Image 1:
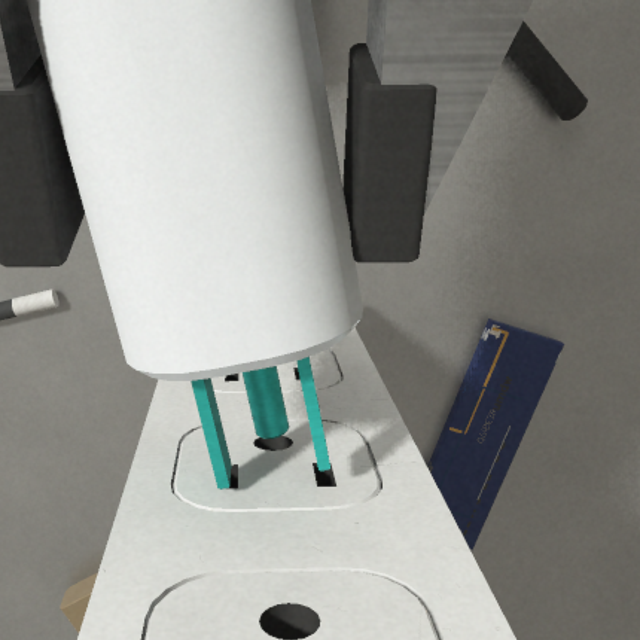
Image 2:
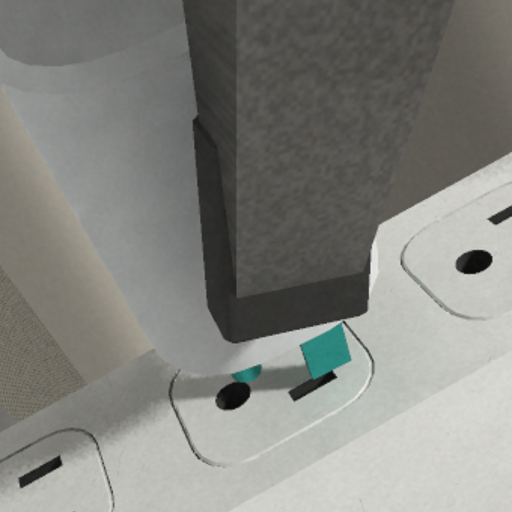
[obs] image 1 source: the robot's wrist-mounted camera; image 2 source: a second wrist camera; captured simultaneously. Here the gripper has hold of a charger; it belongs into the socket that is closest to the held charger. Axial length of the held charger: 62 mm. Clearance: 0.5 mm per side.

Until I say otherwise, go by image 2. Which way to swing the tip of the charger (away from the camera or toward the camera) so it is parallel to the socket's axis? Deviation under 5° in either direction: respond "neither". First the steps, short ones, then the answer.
If it were straight, the charger would be seen about 49° from end-on
It's seen about 38° from end-on
Its back end leans 49 - 38 = 11° toward the camera, so its tip points away from the camera
Final answer: Toward

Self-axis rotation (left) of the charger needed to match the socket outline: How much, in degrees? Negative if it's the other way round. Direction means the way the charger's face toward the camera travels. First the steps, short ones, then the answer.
Across its tip, its midline runs from (233, 378) to (330, 330)
Matched to the socket, that would run from (234, 379) to (330, 329)
So it's rolled about 2° left
Final answer: -2
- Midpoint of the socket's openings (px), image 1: (274, 459)
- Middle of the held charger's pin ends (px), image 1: (273, 451)
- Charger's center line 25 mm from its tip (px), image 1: (233, 271)
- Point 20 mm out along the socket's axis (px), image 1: (273, 319)
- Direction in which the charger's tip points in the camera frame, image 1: [0.20, 0.92, 0.32]
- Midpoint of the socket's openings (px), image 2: (266, 377)
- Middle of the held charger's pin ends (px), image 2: (282, 354)
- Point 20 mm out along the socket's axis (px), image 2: (217, 280)
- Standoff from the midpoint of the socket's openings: 2.8 mm
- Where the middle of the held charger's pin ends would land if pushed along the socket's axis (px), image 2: (288, 366)
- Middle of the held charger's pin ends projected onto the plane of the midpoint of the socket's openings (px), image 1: (273, 470)

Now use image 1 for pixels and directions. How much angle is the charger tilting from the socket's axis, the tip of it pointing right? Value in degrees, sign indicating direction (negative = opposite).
11

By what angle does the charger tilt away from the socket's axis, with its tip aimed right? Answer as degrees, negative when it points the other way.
11
